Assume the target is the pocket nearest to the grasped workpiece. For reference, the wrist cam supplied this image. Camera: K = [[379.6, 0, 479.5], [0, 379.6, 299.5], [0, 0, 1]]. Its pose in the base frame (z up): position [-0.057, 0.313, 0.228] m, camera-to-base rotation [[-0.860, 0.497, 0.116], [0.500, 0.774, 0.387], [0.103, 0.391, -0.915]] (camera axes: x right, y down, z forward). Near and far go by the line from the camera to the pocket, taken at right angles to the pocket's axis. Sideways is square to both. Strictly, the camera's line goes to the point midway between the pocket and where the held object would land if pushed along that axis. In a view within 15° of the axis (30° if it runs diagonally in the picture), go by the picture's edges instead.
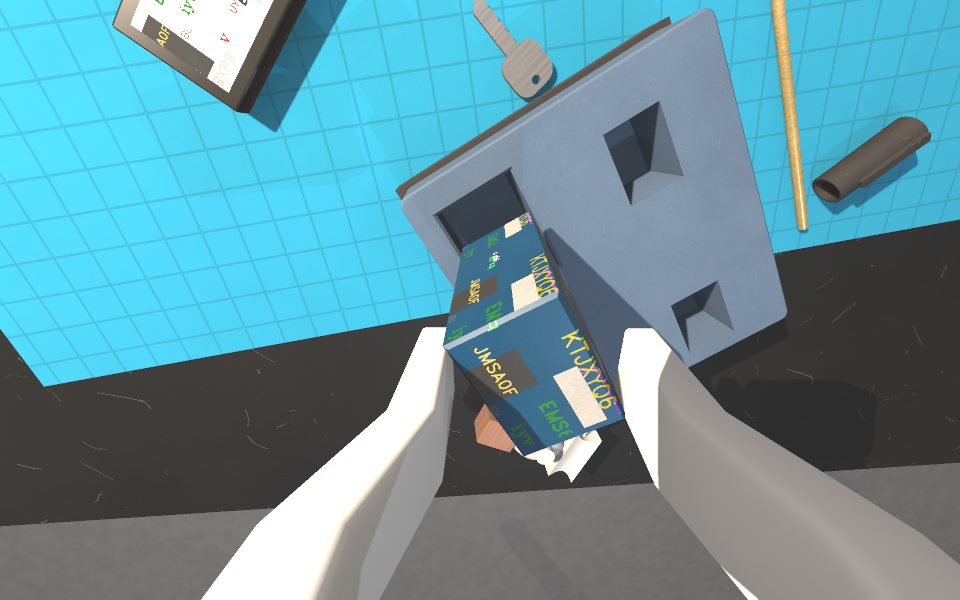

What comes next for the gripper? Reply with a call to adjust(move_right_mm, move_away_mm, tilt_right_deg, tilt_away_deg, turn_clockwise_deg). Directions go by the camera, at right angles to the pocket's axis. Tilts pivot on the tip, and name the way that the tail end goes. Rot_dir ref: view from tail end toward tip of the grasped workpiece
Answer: adjust(0.0, -12.2, 8, 1, 0)

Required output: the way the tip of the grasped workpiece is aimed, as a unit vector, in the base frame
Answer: [-0.14, 0.01, -0.99]

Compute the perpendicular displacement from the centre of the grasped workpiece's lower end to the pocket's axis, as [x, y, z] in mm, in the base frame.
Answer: [0.3, -12.2, 0.0]

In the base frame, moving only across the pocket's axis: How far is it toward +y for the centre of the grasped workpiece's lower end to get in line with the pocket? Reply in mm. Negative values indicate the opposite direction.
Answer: -12.2

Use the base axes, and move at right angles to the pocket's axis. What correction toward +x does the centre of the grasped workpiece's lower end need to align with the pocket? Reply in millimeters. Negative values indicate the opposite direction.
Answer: 0.3

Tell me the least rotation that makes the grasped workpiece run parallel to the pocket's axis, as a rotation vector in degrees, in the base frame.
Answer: [-1, -8, 0]

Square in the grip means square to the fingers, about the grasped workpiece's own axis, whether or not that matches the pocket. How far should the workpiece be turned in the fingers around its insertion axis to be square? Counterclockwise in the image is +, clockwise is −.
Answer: -29°

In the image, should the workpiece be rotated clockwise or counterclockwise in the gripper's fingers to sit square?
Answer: clockwise

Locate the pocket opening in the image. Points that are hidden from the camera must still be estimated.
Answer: [501, 241]

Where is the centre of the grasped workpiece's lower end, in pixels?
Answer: [519, 271]

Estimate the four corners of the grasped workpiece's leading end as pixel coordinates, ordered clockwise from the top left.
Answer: [466, 248], [528, 214], [570, 294], [512, 322]

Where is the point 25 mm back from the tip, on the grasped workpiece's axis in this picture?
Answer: [524, 299]

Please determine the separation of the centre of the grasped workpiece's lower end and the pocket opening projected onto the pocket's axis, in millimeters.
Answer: 8.5

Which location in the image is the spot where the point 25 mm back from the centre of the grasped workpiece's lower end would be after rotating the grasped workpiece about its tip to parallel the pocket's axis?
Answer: [533, 295]

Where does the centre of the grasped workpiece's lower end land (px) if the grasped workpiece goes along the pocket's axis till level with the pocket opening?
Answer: [515, 265]
